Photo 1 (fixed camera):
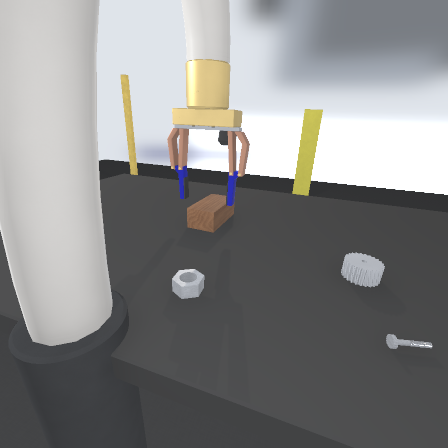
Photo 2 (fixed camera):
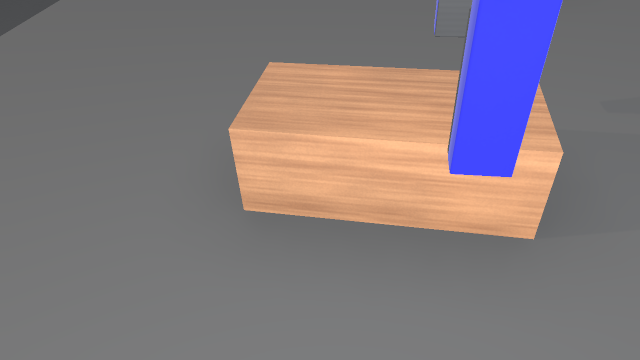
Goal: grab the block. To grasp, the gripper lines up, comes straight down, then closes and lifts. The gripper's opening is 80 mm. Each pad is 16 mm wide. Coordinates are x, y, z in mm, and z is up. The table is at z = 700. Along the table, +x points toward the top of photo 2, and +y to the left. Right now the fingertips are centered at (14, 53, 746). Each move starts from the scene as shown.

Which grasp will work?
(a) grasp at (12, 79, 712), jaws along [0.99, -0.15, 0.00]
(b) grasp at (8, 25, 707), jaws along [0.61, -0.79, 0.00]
(a)

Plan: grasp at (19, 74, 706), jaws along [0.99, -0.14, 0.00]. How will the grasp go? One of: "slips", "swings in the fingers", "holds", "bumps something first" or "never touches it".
holds

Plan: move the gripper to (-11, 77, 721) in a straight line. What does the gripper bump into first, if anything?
The block

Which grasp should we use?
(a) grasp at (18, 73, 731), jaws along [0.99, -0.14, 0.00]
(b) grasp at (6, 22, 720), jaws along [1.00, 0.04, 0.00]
(a)

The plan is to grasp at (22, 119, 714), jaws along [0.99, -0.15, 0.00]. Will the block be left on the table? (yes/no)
no

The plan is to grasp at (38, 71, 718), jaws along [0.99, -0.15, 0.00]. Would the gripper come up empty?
Yes

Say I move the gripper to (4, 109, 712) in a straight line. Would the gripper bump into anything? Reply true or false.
true

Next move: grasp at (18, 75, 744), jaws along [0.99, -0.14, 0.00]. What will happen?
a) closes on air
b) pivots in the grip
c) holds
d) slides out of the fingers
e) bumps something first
a

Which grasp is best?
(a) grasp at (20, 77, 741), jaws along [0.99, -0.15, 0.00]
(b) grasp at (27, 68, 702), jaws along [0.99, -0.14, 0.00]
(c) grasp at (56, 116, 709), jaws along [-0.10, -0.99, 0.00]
(b)

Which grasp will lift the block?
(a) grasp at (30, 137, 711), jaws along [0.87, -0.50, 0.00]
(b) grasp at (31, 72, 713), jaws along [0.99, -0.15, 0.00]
(b)

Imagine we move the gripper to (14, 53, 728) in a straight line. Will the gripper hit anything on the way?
No.
